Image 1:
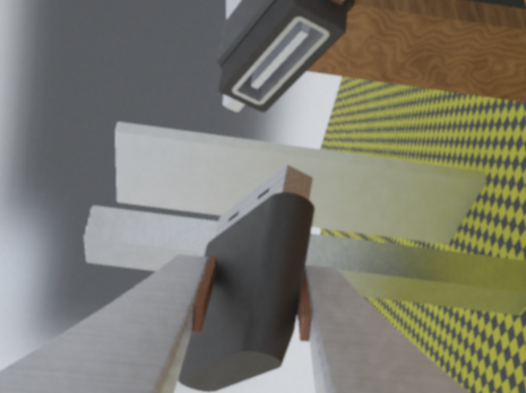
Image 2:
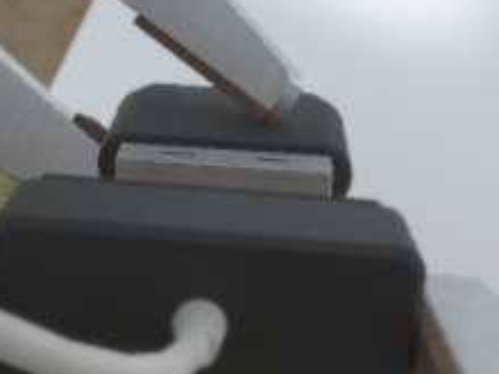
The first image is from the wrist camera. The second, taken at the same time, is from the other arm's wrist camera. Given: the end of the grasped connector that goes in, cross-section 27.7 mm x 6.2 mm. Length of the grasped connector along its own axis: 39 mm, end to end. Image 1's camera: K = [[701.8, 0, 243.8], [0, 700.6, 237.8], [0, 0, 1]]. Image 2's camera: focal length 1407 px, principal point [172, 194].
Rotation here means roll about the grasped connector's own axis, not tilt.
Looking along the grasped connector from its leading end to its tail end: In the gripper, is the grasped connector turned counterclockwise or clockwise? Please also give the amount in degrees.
Counterclockwise, 29 degrees
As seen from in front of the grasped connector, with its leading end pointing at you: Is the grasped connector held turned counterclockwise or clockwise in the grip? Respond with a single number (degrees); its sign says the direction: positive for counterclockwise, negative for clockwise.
29
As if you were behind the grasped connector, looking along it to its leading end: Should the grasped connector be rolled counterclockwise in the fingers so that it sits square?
Yes
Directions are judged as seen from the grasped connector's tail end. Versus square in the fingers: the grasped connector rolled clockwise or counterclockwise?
Clockwise
